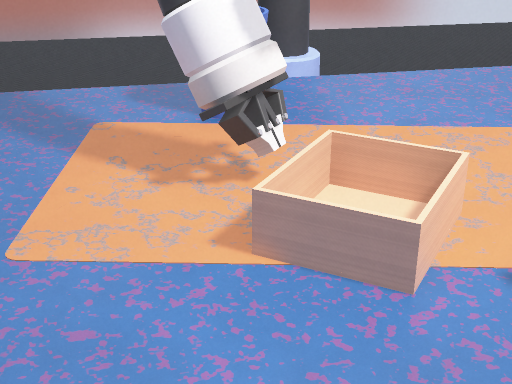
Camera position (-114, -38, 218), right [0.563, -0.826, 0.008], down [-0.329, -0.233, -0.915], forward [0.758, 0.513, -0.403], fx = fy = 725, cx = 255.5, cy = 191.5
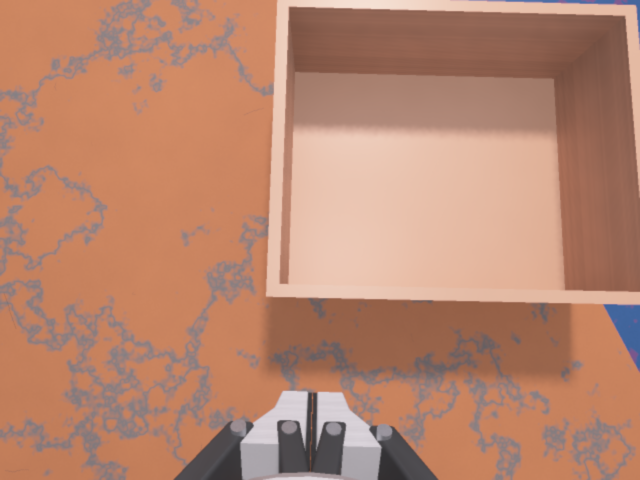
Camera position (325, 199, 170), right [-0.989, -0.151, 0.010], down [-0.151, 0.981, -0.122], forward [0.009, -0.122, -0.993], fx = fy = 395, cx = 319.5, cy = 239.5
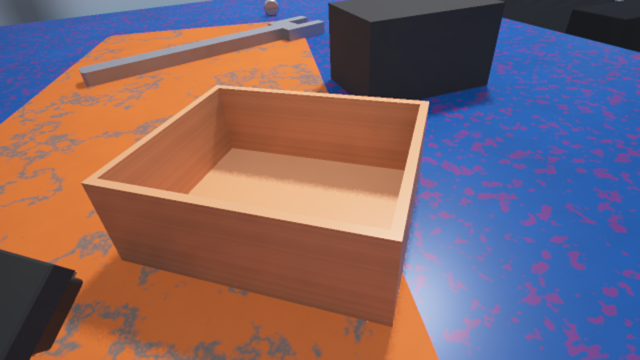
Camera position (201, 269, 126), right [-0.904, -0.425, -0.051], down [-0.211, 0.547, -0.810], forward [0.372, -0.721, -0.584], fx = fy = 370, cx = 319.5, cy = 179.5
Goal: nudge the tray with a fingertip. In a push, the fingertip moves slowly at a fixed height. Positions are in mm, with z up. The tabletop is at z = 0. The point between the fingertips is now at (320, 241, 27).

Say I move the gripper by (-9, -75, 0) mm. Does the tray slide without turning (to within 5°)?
No

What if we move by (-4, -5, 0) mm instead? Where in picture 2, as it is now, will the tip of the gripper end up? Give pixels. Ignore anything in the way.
(325, 395)
